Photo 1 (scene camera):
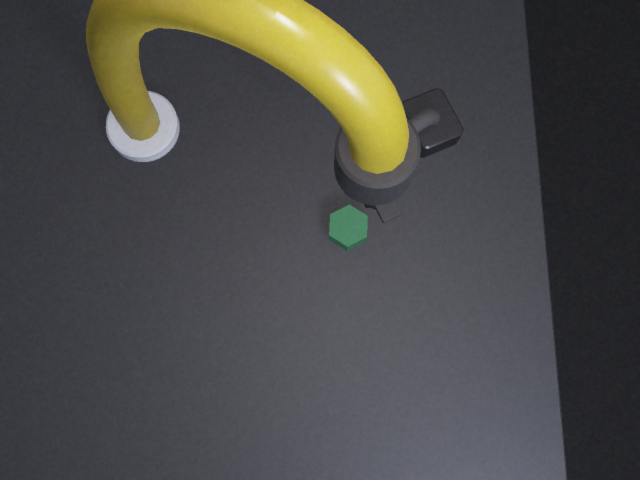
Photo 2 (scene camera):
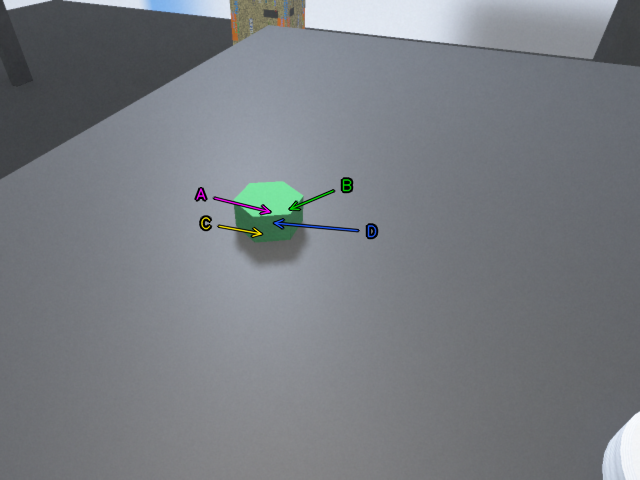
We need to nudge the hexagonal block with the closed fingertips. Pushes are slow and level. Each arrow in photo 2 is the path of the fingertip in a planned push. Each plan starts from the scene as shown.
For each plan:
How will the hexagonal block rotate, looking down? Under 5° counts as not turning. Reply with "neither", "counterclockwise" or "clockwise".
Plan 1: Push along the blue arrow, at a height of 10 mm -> clockwise
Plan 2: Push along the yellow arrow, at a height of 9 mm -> counterclockwise
